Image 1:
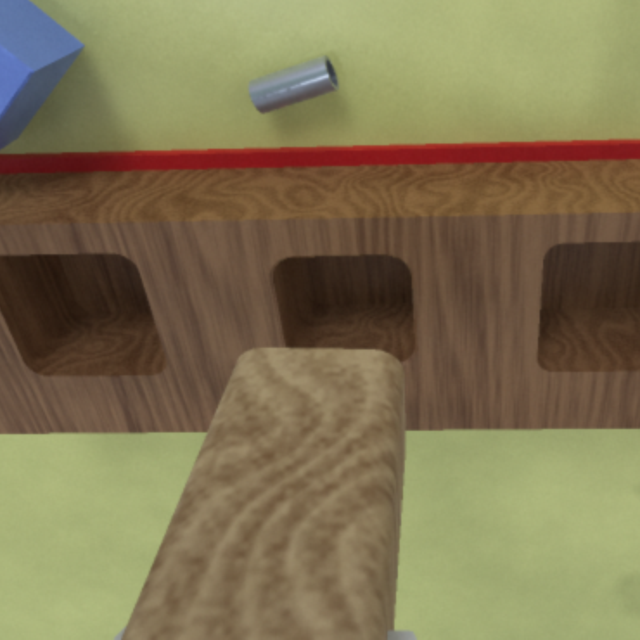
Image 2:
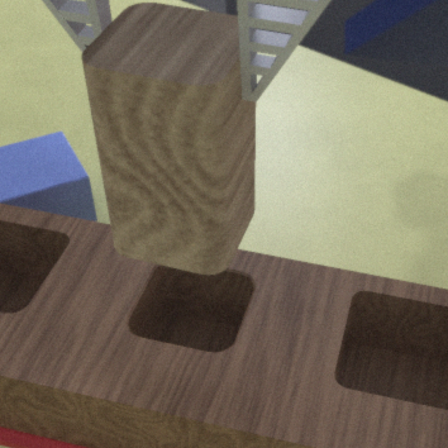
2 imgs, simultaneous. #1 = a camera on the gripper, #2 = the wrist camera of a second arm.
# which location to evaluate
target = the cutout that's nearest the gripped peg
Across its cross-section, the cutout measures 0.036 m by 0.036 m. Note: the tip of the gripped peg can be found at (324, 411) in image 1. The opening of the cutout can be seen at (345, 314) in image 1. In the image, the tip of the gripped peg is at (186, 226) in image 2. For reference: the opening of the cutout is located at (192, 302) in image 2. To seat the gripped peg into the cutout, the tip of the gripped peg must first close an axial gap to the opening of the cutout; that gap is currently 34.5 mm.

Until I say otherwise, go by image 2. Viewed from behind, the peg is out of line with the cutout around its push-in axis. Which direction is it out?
Clockwise

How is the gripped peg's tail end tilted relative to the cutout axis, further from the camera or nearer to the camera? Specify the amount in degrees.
0°
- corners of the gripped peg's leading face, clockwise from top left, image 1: (231, 347), (403, 349), (406, 468), (254, 465)
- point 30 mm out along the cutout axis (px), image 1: (327, 396)
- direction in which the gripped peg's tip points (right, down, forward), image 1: [0.02, -0.49, 0.87]
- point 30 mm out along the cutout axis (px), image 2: (187, 236)
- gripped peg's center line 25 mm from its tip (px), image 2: (181, 159)
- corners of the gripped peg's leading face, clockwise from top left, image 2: (154, 180), (259, 202), (223, 279), (106, 252)
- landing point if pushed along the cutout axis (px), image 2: (192, 302)
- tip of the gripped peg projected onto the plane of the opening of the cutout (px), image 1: (345, 315)
